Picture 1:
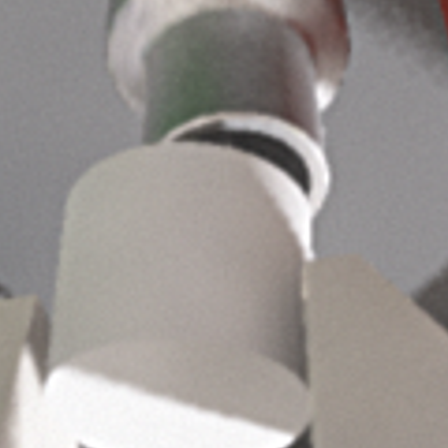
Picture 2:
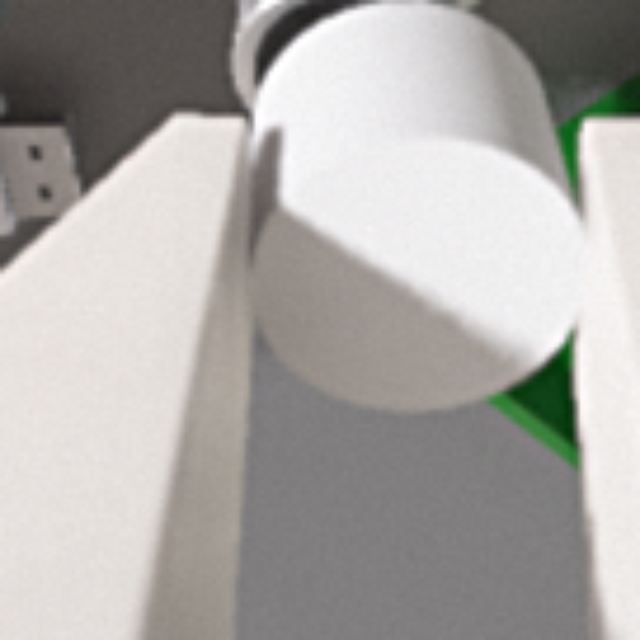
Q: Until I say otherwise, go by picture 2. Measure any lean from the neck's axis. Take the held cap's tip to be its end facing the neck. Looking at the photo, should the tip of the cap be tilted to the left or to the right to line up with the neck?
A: To the right.
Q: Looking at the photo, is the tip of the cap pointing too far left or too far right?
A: It's pointing too far left.
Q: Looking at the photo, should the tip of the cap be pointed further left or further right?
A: It should be pointed further right.
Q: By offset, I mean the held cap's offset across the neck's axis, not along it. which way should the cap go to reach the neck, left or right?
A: left
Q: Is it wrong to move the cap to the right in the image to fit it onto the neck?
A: Yes
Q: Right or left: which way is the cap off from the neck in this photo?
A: It's off to the right.
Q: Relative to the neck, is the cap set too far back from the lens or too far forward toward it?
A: Too far back from the lens, 1.7 mm.
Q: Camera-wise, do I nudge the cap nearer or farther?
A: nearer
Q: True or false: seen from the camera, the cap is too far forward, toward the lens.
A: False
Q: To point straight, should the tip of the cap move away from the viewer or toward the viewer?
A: toward
